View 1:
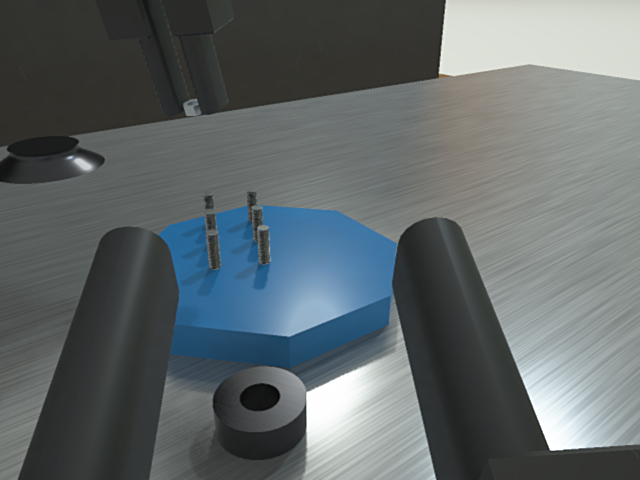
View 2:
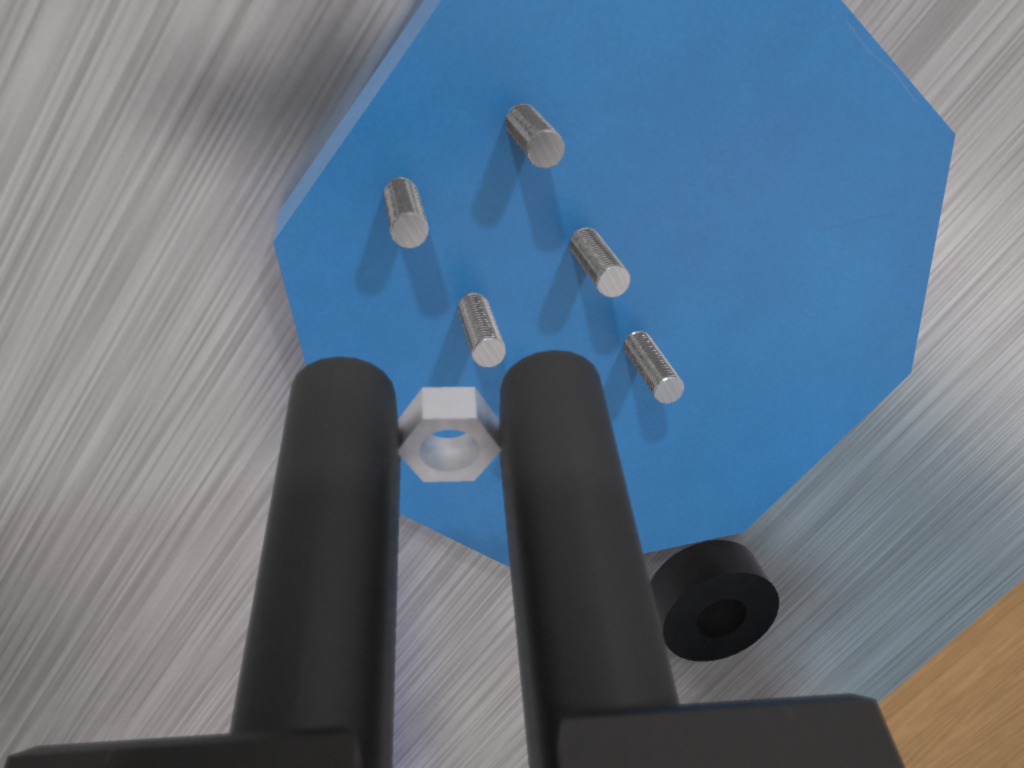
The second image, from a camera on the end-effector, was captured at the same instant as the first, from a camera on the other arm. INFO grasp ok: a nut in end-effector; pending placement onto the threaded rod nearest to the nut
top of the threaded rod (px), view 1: [207, 193]
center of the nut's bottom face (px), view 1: [195, 112]
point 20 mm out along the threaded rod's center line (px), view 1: [204, 158]
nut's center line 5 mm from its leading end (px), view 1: [193, 103]
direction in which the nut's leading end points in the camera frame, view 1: [0.14, 0.81, 0.58]
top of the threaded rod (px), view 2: [409, 231]
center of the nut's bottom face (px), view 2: [448, 417]
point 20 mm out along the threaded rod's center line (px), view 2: [421, 282]
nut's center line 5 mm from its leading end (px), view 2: [449, 450]
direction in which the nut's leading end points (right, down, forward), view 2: [-0.08, -0.66, 0.74]
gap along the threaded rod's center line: 0.0461 m
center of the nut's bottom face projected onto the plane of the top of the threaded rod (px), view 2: [412, 260]
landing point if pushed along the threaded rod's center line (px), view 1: [204, 196]

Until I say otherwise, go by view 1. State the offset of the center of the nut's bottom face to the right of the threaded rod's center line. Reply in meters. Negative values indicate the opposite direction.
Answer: -0.0022

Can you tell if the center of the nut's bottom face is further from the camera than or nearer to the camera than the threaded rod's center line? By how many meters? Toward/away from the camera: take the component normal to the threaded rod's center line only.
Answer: nearer, 0.0044 m

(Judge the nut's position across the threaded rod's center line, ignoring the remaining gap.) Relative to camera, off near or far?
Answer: Near

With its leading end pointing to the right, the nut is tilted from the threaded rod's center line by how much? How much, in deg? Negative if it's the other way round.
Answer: 10

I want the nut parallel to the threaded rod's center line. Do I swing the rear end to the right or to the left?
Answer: right

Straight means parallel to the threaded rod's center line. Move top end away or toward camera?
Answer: away

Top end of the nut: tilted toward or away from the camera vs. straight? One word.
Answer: toward

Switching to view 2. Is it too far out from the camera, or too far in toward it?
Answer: Too far out from the camera, 4.9 mm.

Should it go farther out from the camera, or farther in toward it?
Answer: Farther in toward the camera, 4.9 mm.
